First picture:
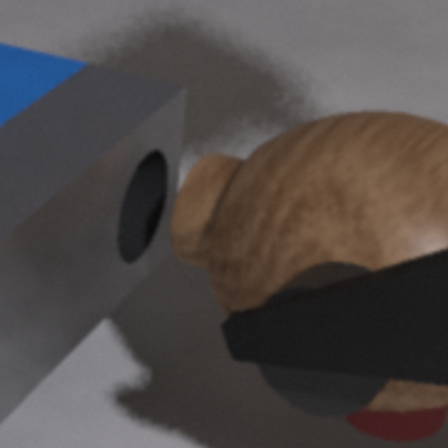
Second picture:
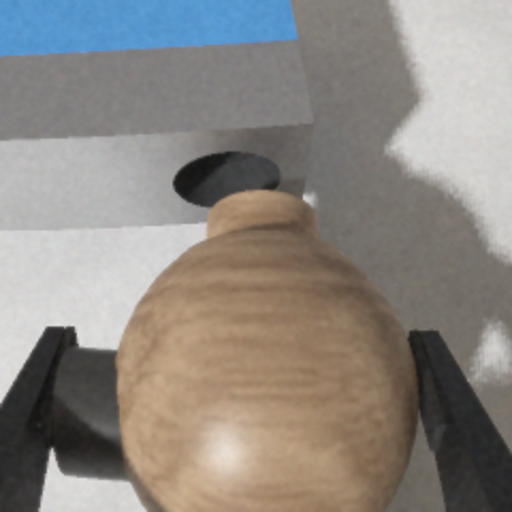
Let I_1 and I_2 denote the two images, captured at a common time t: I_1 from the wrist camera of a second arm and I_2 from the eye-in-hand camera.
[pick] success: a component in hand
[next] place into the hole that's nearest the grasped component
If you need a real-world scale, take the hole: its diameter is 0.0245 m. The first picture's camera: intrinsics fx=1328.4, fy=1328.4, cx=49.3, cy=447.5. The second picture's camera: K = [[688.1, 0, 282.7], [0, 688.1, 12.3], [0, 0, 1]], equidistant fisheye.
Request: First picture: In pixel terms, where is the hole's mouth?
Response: (143, 207)

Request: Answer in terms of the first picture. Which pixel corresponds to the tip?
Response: (198, 207)

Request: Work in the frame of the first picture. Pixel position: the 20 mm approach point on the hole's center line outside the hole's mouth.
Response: (231, 231)

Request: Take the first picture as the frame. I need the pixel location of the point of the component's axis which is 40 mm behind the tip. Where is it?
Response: (373, 261)

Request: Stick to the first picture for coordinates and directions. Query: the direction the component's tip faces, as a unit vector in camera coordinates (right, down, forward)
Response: [-0.82, -0.35, 0.46]

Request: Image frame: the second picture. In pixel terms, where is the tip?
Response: (262, 217)

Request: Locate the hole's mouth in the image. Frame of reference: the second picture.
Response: (227, 182)

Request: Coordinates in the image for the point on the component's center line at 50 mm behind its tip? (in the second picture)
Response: (265, 443)

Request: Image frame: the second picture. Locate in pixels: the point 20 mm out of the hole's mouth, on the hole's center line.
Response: (235, 261)

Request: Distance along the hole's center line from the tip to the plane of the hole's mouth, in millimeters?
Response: 9.6 mm

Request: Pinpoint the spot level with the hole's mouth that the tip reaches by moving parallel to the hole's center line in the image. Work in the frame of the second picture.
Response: (257, 180)

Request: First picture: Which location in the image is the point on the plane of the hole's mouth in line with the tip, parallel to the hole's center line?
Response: (157, 196)

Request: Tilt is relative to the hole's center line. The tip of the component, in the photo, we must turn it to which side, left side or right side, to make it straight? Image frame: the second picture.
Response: left

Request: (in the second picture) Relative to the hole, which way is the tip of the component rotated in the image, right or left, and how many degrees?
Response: Right, 6.1 degrees

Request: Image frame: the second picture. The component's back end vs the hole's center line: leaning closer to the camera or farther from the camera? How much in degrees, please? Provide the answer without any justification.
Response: closer, 1.4 degrees

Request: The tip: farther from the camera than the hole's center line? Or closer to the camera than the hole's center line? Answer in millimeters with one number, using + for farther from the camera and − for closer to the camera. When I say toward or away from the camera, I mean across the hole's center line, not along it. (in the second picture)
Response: +0.9

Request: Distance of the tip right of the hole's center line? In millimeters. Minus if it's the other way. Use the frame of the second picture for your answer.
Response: +6.7

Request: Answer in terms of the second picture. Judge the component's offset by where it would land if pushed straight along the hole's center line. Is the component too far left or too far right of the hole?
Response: right
